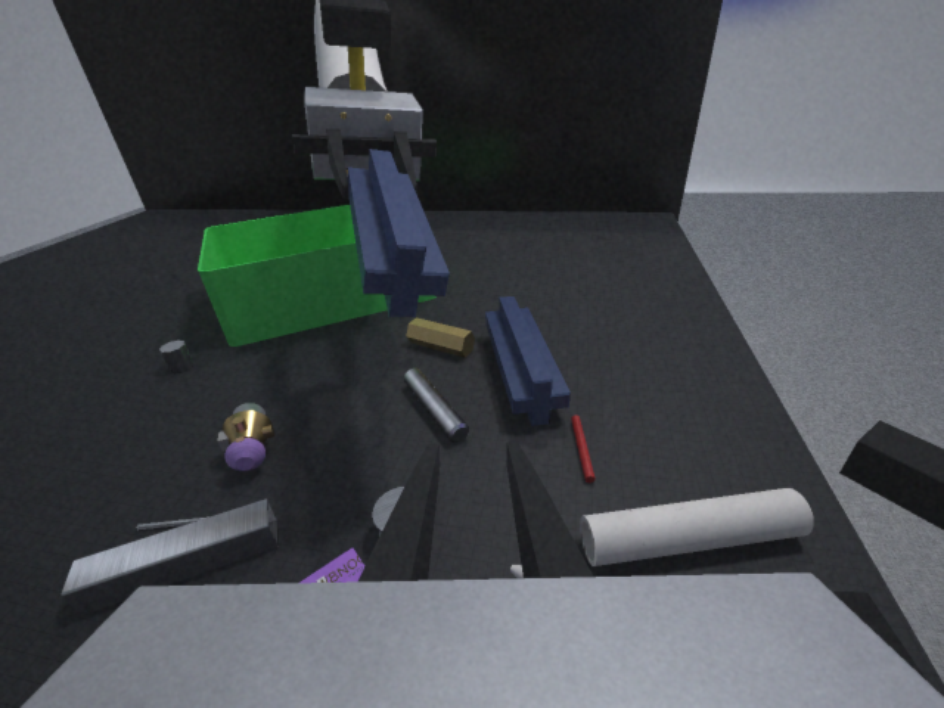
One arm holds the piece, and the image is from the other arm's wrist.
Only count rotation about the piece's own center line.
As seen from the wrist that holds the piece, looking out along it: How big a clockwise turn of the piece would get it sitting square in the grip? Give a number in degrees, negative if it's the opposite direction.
6

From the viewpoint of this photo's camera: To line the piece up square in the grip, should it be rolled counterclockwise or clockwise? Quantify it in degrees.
6 deg counterclockwise

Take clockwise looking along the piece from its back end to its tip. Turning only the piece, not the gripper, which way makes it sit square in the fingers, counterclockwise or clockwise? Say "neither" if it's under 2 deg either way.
Clockwise

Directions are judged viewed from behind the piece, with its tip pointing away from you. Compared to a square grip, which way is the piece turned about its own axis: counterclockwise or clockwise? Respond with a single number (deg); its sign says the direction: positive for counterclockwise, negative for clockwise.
6
